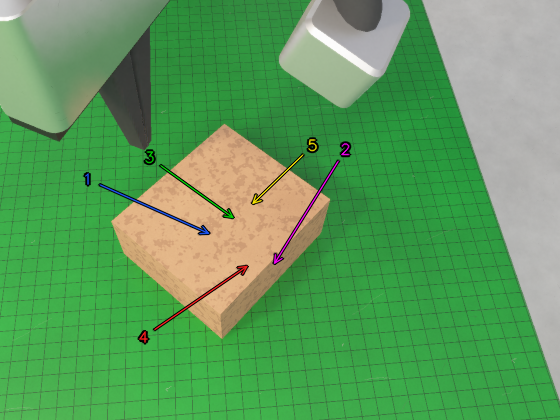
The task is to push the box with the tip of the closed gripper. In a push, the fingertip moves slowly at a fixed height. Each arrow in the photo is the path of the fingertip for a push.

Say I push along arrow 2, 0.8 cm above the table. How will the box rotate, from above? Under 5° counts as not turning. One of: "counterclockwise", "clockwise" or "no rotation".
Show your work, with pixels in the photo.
The push goes from [338, 161] to [274, 263].
In the photo, it goes mostly down.
The center of mass is at [223, 227]. Projected to the push's height, it's at [223, 236].
The push's line passes right of the center of mass.
Pushing down, right of the center of mass, turns it clockwise.
Answer: clockwise
